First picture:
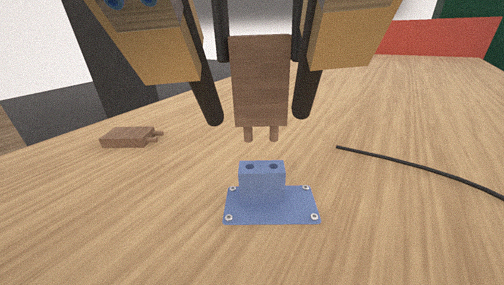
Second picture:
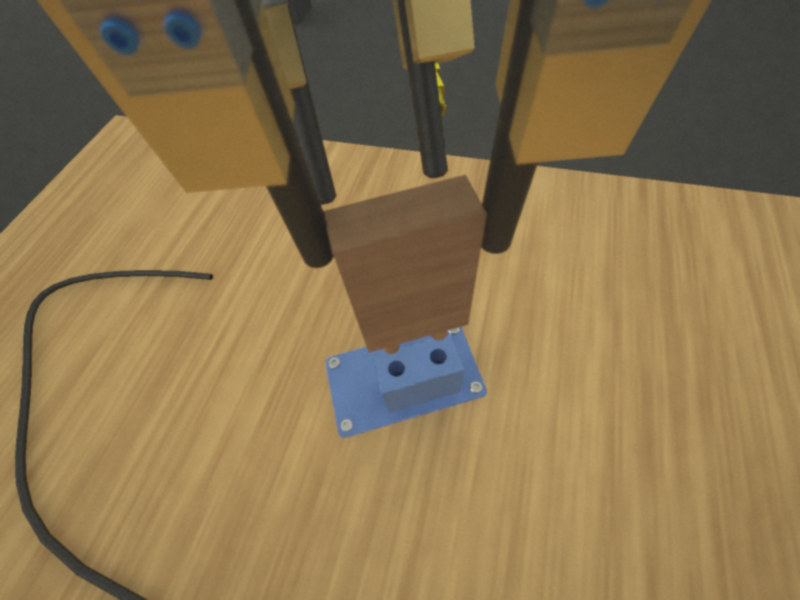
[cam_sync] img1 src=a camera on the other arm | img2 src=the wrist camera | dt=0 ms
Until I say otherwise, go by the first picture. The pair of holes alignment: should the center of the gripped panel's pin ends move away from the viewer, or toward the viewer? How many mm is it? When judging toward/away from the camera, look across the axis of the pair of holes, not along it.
0 mm

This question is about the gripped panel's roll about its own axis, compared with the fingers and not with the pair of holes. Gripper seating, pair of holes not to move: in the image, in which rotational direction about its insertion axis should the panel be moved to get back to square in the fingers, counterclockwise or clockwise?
Clockwise

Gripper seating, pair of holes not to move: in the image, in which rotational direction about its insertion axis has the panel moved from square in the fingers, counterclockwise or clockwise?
Counterclockwise
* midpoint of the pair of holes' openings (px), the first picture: [261, 166]
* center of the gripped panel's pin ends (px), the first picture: [261, 140]
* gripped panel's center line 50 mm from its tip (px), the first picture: [260, 78]
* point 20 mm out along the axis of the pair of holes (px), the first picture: [261, 146]
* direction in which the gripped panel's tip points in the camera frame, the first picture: [0.04, 0.87, 0.50]
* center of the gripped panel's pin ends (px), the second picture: [415, 340]
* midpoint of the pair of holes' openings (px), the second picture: [417, 362]
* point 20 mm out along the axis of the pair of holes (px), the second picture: [415, 345]
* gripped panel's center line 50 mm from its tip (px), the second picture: [408, 272]
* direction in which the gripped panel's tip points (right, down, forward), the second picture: [0.08, 0.51, 0.85]
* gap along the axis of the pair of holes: 26 mm
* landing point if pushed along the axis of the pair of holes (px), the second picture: [417, 362]
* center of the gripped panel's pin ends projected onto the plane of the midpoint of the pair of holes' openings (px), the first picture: [261, 166]
